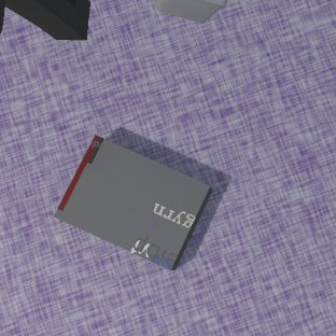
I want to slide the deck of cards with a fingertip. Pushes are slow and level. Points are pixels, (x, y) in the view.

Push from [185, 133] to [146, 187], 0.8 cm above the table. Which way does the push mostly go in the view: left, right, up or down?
down

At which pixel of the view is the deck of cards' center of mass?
[135, 202]

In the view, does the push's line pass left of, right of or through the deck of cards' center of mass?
Through it

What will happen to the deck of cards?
It slides along with almost no turn.
